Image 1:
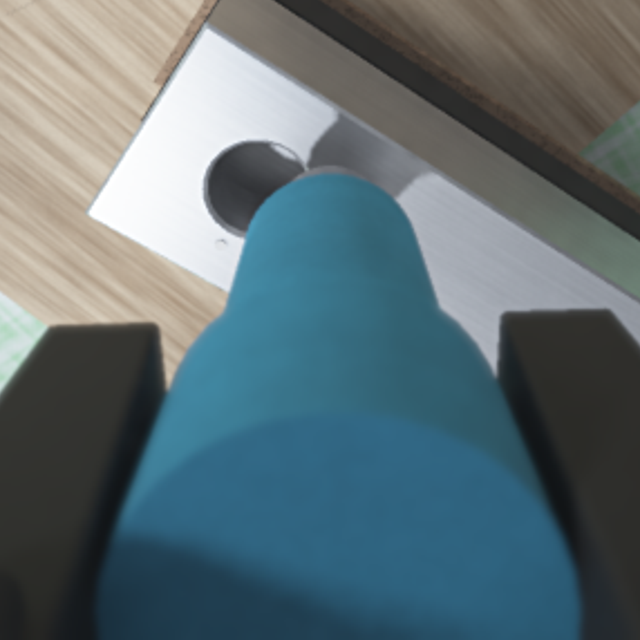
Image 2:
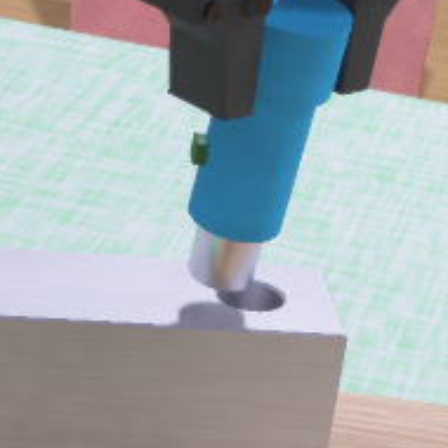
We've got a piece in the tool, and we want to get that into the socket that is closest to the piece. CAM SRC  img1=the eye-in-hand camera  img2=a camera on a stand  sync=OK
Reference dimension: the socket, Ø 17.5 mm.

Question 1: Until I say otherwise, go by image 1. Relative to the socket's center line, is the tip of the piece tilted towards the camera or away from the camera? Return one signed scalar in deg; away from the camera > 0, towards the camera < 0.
8

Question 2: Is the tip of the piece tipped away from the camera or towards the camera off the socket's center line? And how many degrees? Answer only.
Away, 8°

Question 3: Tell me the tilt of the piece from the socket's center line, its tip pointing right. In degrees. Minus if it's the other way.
1
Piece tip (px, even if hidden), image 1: (330, 216)
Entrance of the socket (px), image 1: (258, 191)
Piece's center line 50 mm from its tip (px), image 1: (333, 400)
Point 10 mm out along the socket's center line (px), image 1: (253, 219)
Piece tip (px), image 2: (219, 273)
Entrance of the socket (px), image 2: (250, 295)
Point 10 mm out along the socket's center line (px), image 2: (255, 260)
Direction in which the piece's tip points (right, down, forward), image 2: [-0.21, 0.76, 0.62]
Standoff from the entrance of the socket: 9 mm
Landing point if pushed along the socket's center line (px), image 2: (215, 304)
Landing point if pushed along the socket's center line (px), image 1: (329, 192)

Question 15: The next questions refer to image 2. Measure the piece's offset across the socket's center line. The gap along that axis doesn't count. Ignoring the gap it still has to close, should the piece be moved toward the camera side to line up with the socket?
No

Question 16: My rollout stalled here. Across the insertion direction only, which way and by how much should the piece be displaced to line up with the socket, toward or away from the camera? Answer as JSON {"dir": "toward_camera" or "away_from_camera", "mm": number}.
{"dir": "away_from_camera", "mm": 8}
